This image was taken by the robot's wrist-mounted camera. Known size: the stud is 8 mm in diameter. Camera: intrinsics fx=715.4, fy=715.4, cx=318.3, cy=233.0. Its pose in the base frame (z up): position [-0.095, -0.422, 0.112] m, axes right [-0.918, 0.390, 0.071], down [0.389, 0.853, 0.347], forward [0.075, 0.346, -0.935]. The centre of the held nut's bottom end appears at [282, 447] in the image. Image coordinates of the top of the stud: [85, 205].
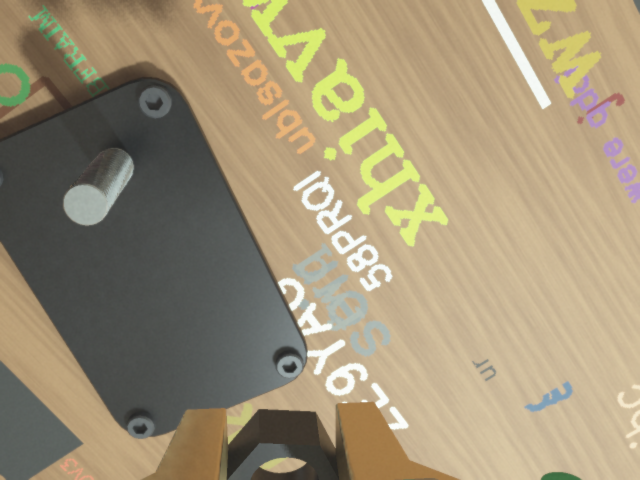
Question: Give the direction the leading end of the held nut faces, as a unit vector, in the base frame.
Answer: [-0.01, -0.07, -1.00]
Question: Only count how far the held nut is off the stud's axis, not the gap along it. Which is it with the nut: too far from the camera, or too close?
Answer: Too far from the camera, 9.9 mm.
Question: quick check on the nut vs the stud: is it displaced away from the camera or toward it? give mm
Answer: away from the camera, 9.9 mm
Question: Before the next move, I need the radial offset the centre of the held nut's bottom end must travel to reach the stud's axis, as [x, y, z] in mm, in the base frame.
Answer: [22.3, -32.3, 0.0]
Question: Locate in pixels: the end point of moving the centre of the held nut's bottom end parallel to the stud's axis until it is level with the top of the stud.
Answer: [277, 307]
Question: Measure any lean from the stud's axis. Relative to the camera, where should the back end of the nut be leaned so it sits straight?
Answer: Toward the camera
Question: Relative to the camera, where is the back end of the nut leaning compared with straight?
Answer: Away from the camera
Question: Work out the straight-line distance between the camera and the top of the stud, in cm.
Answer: 13.2 cm
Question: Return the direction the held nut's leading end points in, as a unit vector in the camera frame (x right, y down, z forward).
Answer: [-0.09, -0.41, 0.91]
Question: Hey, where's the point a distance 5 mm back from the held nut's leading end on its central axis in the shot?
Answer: [283, 474]
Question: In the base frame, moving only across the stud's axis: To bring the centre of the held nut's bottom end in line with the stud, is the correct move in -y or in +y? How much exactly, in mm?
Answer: -y, 32.3 mm
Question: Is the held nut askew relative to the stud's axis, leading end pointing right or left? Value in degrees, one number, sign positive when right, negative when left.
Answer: -2
